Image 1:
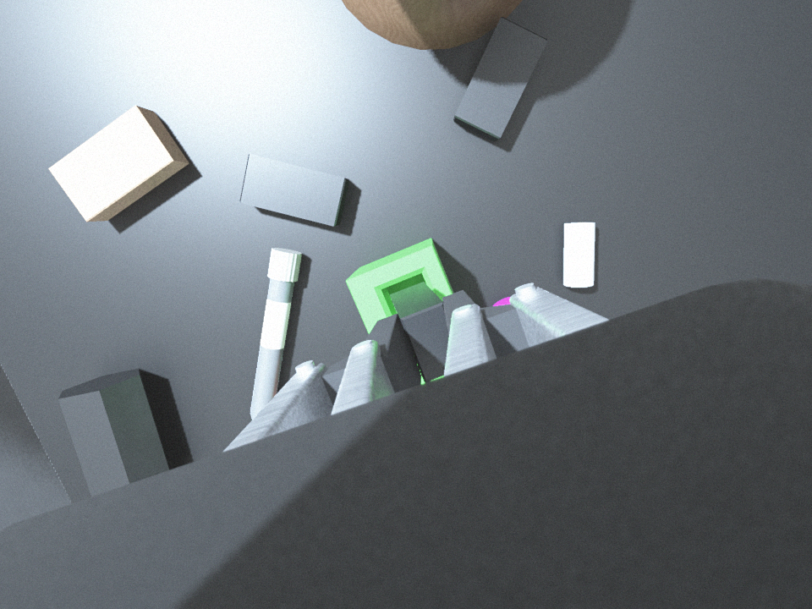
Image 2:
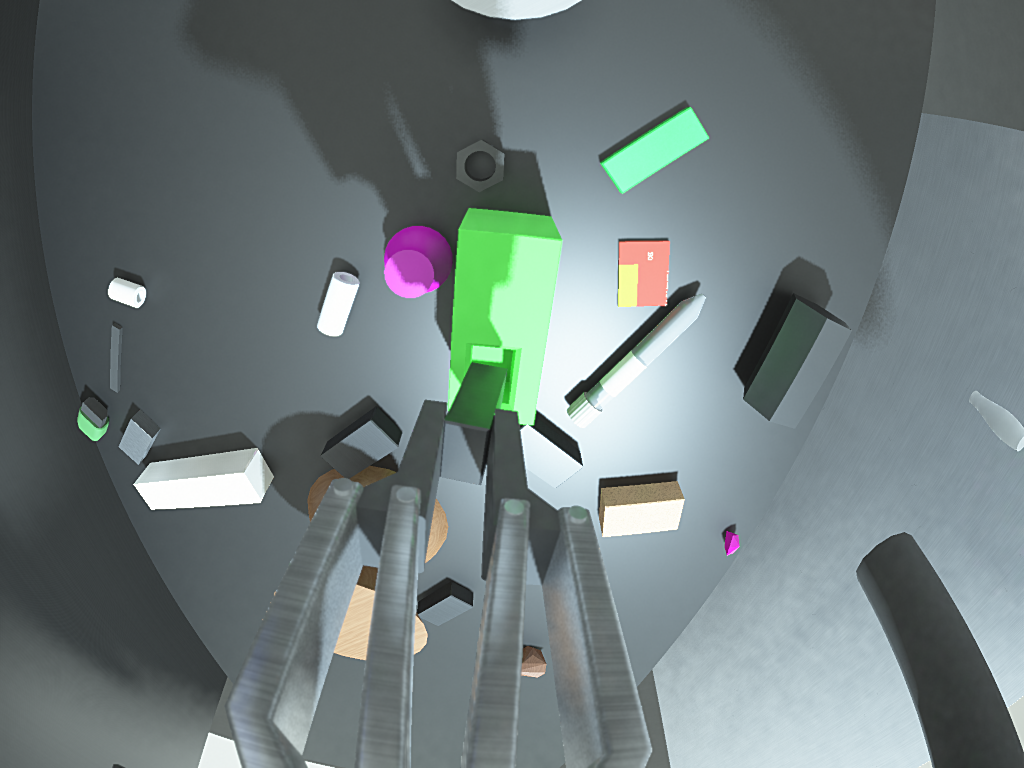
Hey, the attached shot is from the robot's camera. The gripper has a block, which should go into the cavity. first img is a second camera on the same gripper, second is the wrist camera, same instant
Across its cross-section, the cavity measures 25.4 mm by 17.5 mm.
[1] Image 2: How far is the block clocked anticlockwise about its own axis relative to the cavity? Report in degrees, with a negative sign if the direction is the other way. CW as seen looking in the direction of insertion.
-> -2
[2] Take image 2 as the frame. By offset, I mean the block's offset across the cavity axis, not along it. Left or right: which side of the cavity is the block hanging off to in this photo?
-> left
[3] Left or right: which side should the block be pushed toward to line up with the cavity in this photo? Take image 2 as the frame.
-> right
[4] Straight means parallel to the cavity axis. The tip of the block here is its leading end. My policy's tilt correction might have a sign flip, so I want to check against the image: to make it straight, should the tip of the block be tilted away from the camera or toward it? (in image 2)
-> The tip should be tilted toward the camera.
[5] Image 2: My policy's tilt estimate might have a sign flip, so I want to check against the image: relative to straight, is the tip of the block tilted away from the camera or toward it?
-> The tip is tilted away from the camera.
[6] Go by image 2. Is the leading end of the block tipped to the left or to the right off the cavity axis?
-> right
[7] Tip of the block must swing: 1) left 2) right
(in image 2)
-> 1
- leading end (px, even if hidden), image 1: (416, 314)
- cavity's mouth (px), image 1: (413, 311)
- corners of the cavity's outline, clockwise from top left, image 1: (380, 290), (421, 273), (446, 332), (405, 348)
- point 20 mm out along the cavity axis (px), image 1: (412, 322)
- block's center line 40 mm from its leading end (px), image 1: (432, 340)
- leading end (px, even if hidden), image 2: (486, 389)
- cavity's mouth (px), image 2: (490, 378)
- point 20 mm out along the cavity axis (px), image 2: (488, 405)
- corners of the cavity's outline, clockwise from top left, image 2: (471, 347), (516, 352), (509, 406), (467, 402)
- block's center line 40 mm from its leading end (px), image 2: (465, 448)
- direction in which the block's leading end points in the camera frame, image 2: [0.12, -0.44, 0.89]
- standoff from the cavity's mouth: 8.9 mm
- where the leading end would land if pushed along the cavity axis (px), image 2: (487, 378)
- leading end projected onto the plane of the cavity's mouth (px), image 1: (416, 309)
